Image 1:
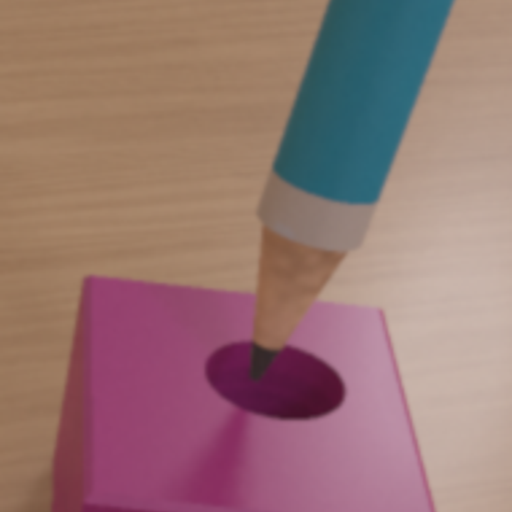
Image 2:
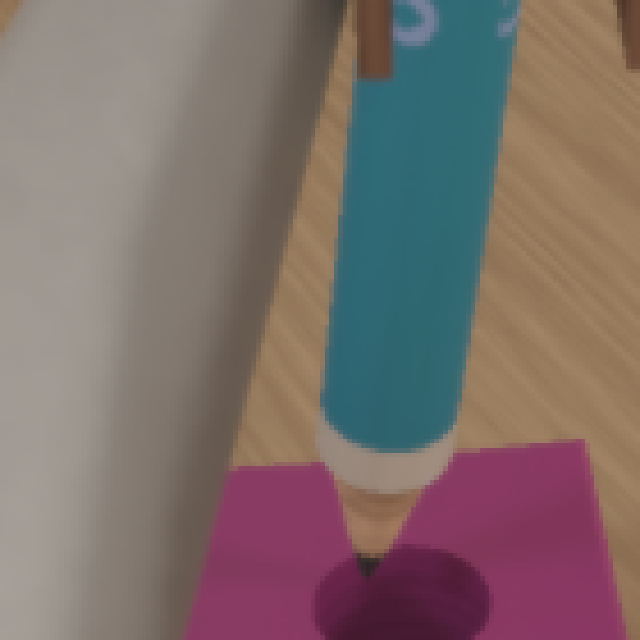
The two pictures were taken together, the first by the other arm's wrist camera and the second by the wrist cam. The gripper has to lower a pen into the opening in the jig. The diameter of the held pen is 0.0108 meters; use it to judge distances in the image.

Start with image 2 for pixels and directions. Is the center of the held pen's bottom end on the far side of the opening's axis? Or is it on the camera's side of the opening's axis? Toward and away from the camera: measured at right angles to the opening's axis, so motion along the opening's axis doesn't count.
far side
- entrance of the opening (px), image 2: (401, 604)
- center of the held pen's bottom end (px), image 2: (366, 572)
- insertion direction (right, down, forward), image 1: [-0.07, 0.81, 0.58]

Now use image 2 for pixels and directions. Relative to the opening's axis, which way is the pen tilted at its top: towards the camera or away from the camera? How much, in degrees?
towards, 7°

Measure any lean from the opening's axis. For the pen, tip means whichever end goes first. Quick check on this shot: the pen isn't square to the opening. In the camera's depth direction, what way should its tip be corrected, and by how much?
Toward the camera, 7°
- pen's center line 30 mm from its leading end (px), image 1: (352, 106)
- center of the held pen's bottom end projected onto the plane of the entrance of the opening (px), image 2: (367, 585)
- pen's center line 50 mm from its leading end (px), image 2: (423, 145)
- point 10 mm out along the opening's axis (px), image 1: (295, 298)
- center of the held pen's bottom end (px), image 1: (254, 378)

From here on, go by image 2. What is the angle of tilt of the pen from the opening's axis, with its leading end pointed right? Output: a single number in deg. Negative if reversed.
-7

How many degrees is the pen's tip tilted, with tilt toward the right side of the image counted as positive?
-7°
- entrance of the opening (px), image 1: (274, 379)
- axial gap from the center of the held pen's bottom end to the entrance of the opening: 2 mm
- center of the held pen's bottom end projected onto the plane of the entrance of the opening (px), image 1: (251, 390)
